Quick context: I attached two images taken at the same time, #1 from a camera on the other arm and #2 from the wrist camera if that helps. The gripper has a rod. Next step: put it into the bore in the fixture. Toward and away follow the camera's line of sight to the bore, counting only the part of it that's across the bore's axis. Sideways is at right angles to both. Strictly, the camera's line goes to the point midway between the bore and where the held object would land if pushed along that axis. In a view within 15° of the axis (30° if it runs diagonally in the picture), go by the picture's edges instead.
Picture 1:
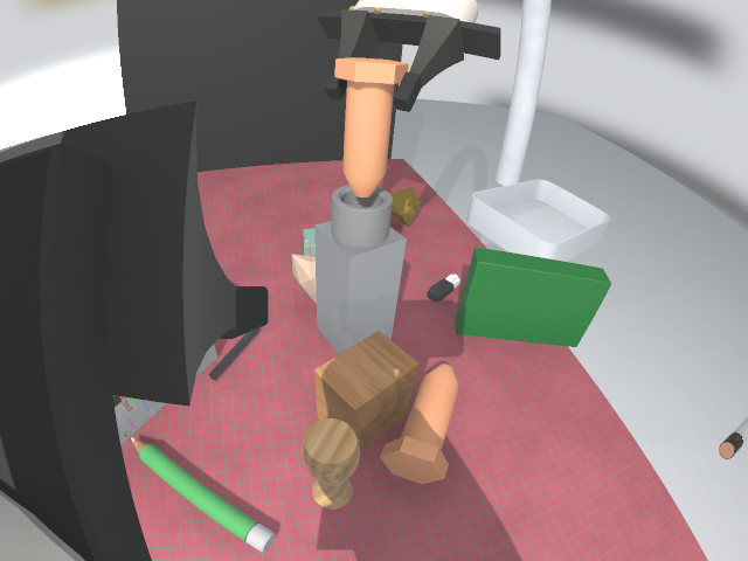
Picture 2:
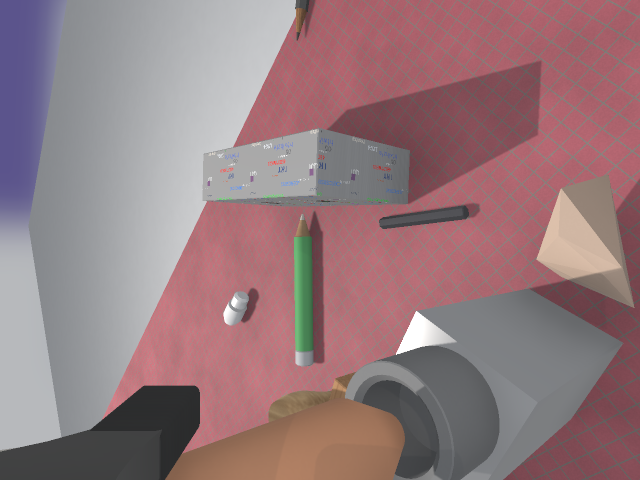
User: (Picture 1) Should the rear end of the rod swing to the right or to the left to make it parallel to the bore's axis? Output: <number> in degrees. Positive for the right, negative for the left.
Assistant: 0
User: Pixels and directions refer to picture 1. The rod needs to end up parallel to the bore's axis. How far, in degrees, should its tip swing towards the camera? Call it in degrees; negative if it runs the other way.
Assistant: -1
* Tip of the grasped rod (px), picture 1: (362, 194)
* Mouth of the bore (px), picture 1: (362, 196)
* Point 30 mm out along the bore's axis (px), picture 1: (365, 152)
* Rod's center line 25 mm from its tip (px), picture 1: (365, 157)
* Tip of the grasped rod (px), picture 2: (388, 432)
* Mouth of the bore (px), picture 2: (391, 430)
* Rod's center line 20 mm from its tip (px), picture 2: (340, 456)
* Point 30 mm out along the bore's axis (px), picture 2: (315, 468)
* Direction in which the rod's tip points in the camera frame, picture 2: [0.73, 0.01, 0.68]
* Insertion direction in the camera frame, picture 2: [0.73, 0.00, 0.68]
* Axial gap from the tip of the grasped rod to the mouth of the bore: 2 mm
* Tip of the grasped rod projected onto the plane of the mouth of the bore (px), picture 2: (391, 430)
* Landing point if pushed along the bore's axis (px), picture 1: (362, 196)
